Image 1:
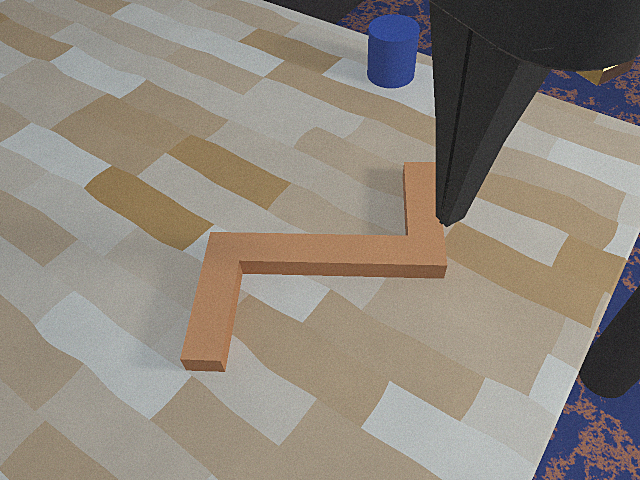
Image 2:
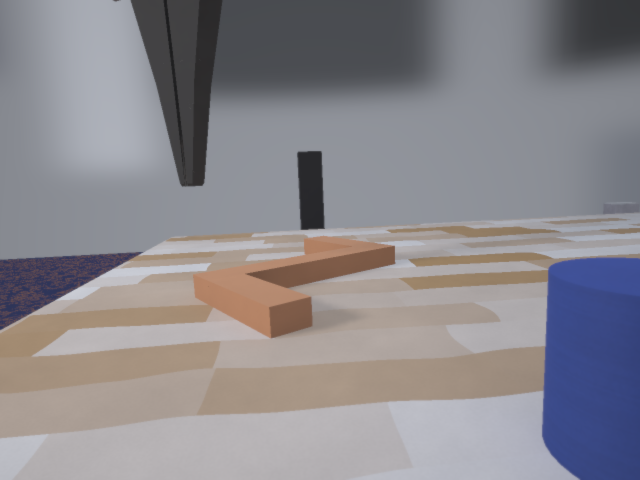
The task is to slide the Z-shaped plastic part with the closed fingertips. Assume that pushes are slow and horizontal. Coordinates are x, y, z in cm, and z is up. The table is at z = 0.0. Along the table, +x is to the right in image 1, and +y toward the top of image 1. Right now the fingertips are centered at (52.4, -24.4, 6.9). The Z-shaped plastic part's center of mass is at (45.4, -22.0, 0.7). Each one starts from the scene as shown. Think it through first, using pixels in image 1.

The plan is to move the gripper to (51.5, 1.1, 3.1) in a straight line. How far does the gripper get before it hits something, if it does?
Path of the gripper's tip: (449, 219) to (390, 30)
Height above the table: 6.9 cm to 3.1 cm
After 20.8 cm, a finger hits the plastic cylinder at (401, 40).
Answer: About 20.8 cm

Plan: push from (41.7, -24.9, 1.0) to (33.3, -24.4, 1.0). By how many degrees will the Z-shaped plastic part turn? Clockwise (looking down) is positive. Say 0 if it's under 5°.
Center of mass: (324, 254)
Path: (265, 290) to (135, 286)
Looking along the push, its line passes 3.1 cm left of the center of mass.
Pushing on the left turns it clockwise.
Answer: 13

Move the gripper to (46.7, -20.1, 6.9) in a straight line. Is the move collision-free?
Path of the gripper's tip: (449, 219) to (342, 166)
Height above the table: 6.9 cm to 6.9 cm
Nothing is in the way.
Answer: Yes

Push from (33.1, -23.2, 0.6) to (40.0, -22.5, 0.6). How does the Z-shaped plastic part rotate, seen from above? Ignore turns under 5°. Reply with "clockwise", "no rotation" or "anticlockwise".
Center of mass: (324, 254)
Path: (139, 274) to (244, 264)
The line of the push goes through the center of mass.
That leaves almost no lever to turn it.
Answer: no rotation

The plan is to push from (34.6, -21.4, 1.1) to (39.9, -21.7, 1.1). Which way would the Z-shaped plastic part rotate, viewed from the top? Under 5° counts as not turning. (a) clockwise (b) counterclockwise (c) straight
Center of mass: (324, 254)
Path: (164, 247) to (241, 249)
The line of the push goes through the center of mass.
That leaves almost no lever to turn it.
Answer: c
